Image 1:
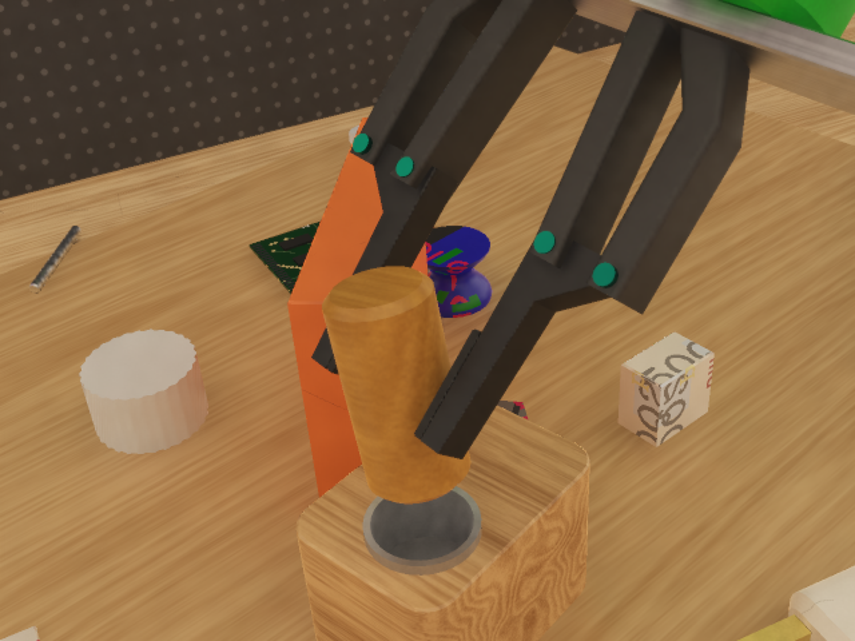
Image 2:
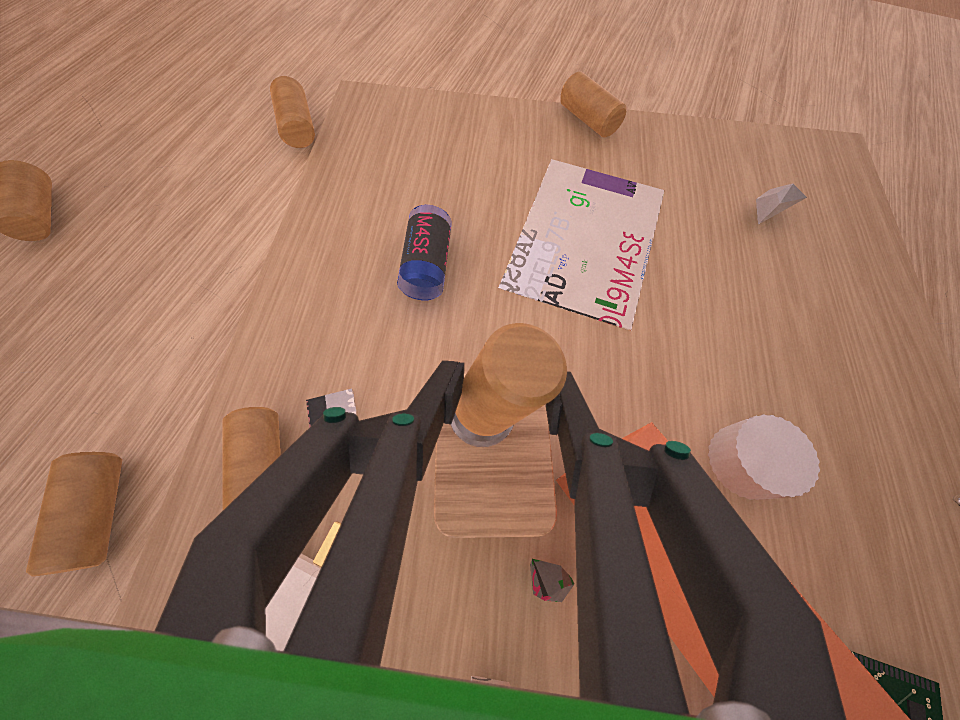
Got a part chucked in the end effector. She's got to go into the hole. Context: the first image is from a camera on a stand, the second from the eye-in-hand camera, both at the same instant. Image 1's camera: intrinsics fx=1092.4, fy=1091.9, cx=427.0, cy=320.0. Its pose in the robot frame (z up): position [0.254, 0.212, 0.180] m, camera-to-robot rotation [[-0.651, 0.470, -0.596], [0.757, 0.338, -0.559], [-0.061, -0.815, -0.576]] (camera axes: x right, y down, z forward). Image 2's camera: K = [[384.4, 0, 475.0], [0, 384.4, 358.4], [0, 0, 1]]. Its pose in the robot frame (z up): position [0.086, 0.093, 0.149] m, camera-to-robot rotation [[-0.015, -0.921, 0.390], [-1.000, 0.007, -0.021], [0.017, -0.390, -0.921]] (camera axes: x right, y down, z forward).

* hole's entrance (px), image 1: (421, 521)
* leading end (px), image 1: (420, 477)
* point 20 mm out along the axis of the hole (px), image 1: (416, 456)
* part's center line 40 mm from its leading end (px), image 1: (383, 319)
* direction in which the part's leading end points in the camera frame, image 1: [0.19, 0.88, 0.43]
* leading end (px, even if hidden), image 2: (484, 405)
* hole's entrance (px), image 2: (482, 411)
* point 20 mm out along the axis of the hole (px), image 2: (484, 396)
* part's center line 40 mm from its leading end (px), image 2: (518, 370)
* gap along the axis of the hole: 12.9 mm
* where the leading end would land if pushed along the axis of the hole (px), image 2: (482, 414)
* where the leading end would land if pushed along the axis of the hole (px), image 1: (424, 518)

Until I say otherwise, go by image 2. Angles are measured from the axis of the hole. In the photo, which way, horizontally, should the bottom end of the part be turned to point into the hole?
Right

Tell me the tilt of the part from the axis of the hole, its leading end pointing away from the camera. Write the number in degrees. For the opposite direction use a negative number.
0

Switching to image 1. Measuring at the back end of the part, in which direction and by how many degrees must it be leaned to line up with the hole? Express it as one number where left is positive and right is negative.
-7°

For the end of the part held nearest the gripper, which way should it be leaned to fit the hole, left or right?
right

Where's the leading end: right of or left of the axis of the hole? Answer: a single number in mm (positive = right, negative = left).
0.6
